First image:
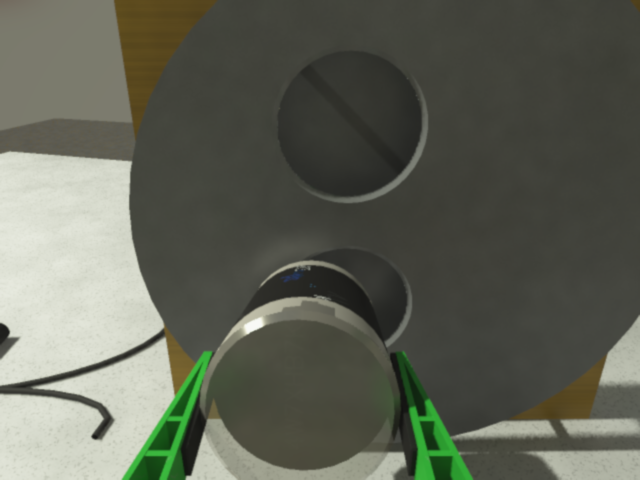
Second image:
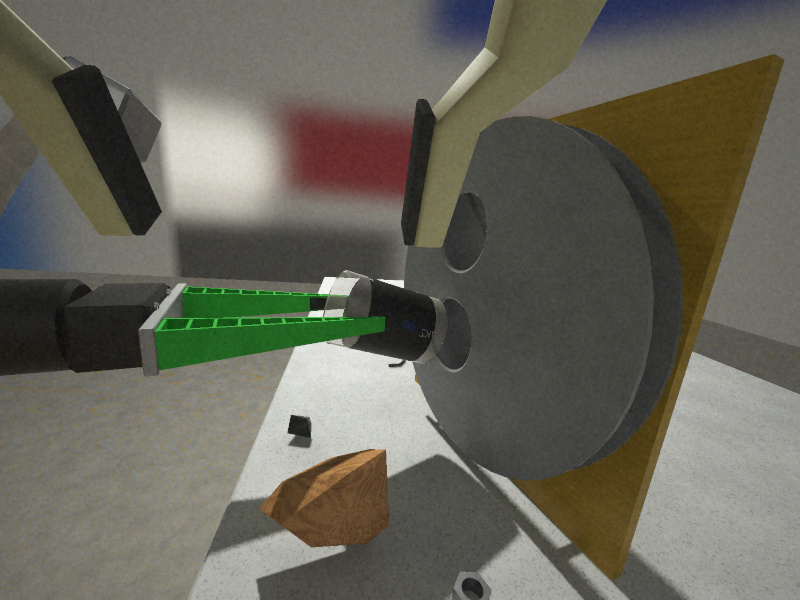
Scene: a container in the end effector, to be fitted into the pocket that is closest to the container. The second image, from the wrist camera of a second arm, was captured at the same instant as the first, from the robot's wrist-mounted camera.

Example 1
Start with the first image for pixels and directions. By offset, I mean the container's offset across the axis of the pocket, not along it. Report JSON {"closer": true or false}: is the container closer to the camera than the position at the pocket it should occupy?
{"closer": false}

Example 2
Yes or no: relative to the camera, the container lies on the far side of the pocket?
Yes

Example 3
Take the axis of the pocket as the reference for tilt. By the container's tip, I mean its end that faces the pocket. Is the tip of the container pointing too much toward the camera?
No

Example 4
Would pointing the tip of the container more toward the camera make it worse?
No

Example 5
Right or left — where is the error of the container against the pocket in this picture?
Left

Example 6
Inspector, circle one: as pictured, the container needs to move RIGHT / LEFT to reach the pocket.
Right

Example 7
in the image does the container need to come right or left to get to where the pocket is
right
